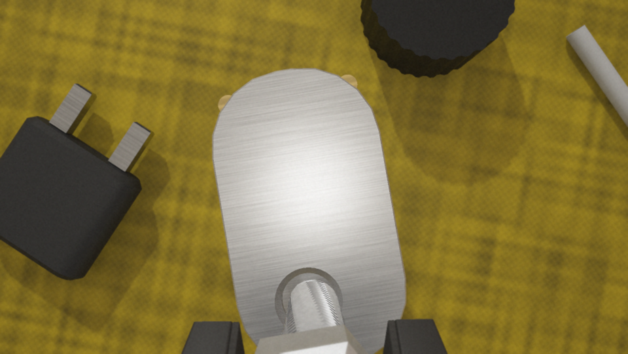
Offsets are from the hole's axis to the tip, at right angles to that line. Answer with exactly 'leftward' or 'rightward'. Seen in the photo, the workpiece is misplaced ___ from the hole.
rightward
